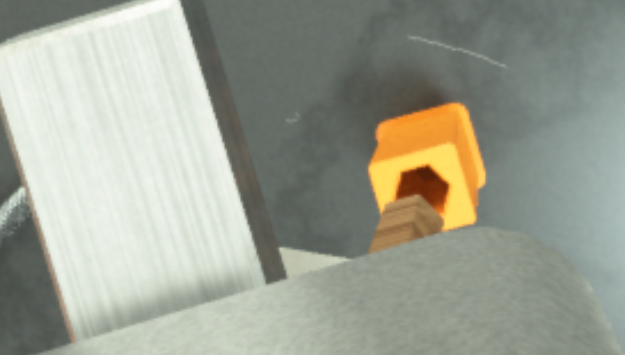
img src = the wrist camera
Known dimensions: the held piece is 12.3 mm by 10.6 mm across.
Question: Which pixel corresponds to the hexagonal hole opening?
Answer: [421, 193]

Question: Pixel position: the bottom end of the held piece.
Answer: [410, 228]

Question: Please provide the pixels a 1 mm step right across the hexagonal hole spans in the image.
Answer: 4.1

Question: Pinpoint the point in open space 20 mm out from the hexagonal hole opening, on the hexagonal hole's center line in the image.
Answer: [414, 224]

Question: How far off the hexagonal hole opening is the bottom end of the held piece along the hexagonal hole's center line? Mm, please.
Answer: 64 mm

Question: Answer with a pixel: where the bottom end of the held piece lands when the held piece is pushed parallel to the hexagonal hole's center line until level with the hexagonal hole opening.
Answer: [434, 130]

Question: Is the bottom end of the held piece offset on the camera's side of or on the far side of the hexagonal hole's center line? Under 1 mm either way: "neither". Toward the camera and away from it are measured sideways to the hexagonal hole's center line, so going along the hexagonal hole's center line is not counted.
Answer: camera's side

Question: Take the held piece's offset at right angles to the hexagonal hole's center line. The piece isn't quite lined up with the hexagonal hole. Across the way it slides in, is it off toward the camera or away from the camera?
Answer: toward

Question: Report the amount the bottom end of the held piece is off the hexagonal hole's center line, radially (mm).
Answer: 16
